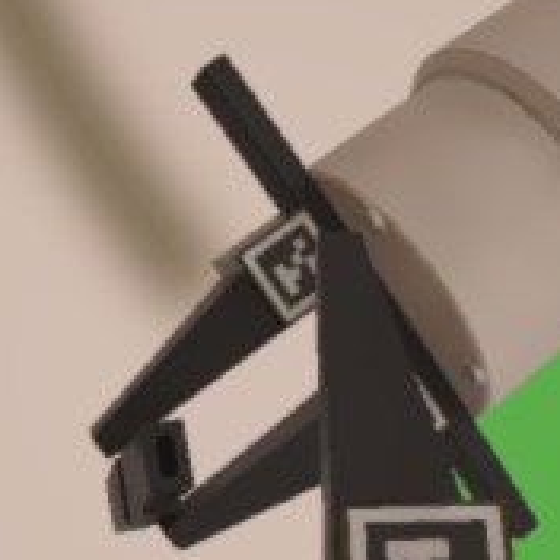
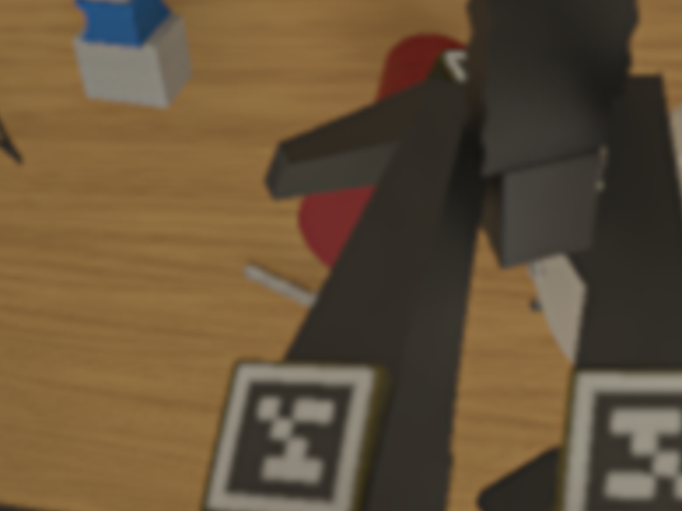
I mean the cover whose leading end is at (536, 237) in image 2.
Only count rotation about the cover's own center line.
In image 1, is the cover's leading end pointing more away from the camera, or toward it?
Toward
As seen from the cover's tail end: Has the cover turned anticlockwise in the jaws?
Yes
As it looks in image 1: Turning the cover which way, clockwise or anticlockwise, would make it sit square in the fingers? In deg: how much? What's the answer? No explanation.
Anticlockwise, 30°
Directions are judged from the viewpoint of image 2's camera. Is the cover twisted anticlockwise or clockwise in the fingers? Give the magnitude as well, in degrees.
Anticlockwise, 30°
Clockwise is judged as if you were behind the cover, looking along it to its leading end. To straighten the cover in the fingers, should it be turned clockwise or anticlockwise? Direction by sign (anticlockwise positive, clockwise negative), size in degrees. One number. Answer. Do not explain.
-30
